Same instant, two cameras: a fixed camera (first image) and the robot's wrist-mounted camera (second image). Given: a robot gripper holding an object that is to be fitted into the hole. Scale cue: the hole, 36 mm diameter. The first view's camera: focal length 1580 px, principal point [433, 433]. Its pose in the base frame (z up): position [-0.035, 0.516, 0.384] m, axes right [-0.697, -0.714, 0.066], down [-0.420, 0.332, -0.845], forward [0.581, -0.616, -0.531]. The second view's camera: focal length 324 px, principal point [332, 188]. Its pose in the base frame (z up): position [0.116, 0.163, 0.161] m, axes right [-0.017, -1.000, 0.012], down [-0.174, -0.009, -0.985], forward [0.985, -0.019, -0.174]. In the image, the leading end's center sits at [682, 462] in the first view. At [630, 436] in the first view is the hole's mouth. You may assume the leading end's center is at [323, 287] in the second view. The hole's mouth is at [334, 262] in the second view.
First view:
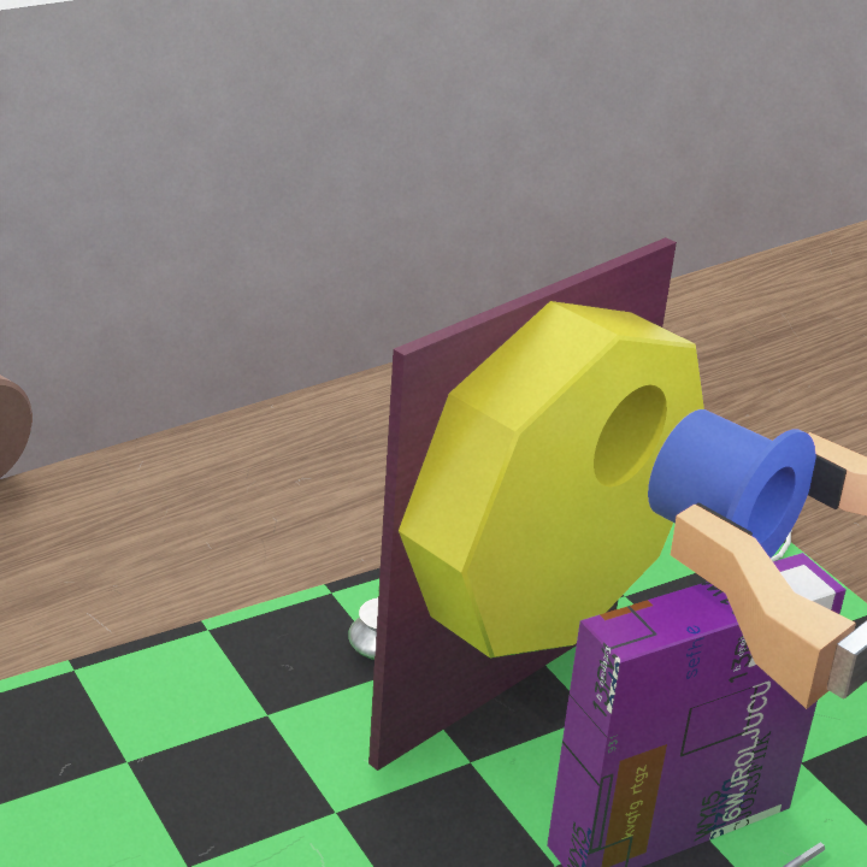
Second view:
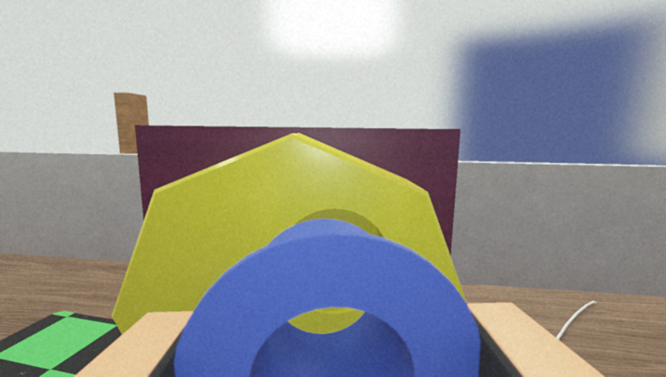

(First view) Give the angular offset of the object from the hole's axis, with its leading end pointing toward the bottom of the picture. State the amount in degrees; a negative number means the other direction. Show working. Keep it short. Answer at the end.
Leading end at [682, 462]
30 mm back along its center line: [765, 502]
If it were straight, that would be at [761, 505]
The difference has a component of 4.3 px toward the top of the picture
At about 3.36 px/mm, that's 4.3 / 3.36 = 1.3 mm
Its tail end leans asin(1.3 / 30) = 2° that way, so its leading end points toward the bottom of the picture
Answer: 2
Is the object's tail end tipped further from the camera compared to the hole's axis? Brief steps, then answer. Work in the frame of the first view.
If it were straight, the object would be seen about 63° from end-on
It's seen about 65° from end-on
Its tail end leans 65 - 63 = 2° further from the camera, so its leading end points nearer to the camera
Answer: yes
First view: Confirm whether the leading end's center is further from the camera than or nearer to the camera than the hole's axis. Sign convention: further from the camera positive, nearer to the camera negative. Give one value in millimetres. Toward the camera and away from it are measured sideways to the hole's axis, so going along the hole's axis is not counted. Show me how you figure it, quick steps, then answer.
The first view: leading end at [682, 462], hole at [630, 436]
The second view: leading end at [323, 287], hole at [334, 262]
Let g be the gap along the axis, d the offset away from the first view's camera, and s the offset downward in the first view
s ≈ -0.6 mm
In the first view it looks 17.7 mm out along the axis: 0.87 g + 0.49 d = 17.7
In the second view it looks -3.0 mm across the axis (right is positive): 0.76 d - 0.65 s = -3.0
Solving: g = 22.9 mm, d = -4.5 mm
Answer: -4.5
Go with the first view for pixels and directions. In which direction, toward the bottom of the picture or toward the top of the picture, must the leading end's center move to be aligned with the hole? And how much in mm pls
down, 0.6 mm
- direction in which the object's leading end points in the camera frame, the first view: [-0.74, -0.39, 0.55]
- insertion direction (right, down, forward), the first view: [-0.70, -0.42, 0.58]
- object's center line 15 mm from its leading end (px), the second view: [326, 320]
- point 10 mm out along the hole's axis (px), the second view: [335, 276]
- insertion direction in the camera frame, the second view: [-0.02, -0.17, 0.98]
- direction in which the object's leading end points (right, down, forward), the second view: [-0.08, -0.16, 0.98]
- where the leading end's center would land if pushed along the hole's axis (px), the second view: [324, 253]
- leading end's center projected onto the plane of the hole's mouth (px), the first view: [625, 431]
